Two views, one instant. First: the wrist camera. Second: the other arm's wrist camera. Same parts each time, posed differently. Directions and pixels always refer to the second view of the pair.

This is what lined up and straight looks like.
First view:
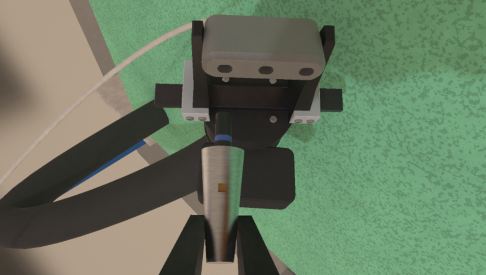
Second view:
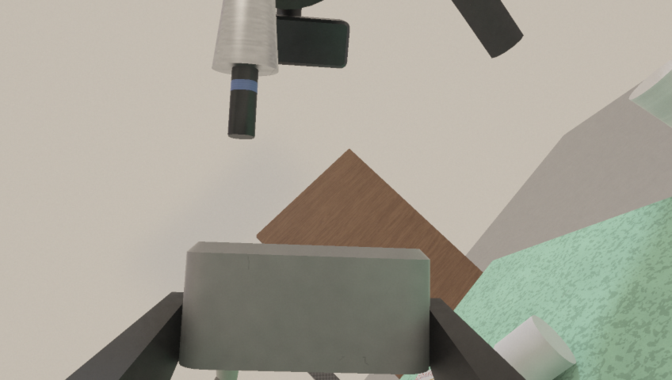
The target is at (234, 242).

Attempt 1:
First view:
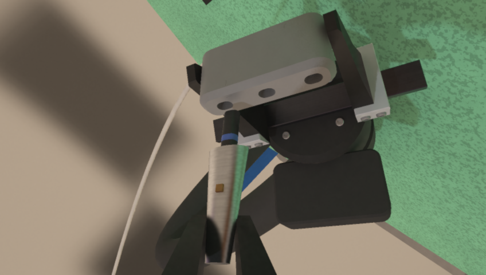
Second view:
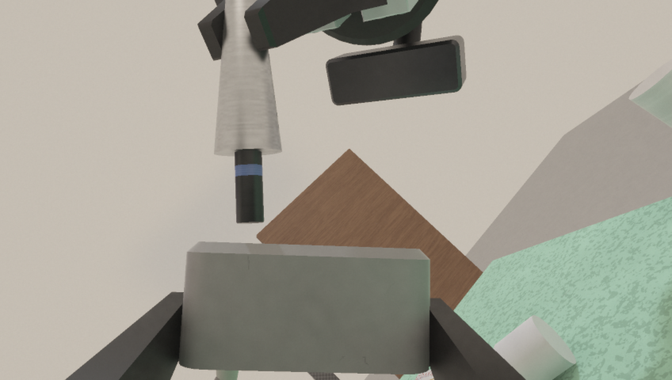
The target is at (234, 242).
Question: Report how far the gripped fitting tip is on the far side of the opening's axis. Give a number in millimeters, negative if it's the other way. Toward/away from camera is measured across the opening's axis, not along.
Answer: -1
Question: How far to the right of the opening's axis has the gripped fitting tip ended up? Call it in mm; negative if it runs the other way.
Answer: 3
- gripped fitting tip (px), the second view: (250, 222)
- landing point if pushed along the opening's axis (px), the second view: (249, 243)
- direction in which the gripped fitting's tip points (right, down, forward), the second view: [0.05, 0.99, -0.12]

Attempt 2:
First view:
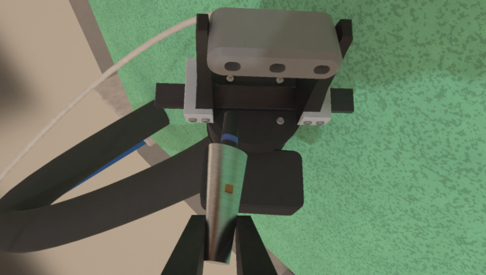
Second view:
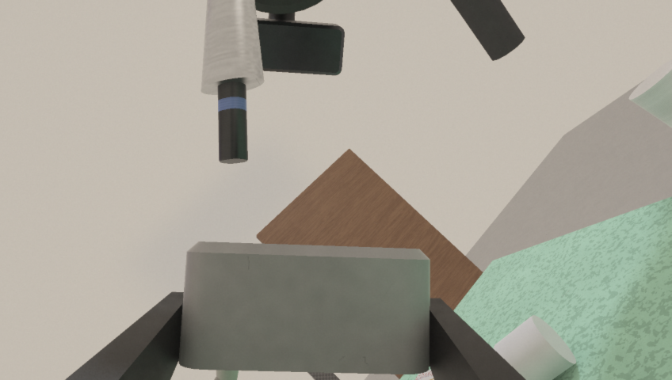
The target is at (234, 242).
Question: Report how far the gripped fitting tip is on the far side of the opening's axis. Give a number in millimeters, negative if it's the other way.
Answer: -9
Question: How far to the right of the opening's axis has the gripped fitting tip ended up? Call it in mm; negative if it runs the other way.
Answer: -1
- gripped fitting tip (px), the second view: (233, 161)
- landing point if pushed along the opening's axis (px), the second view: (228, 242)
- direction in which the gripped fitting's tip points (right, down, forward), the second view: [0.04, 0.99, -0.11]
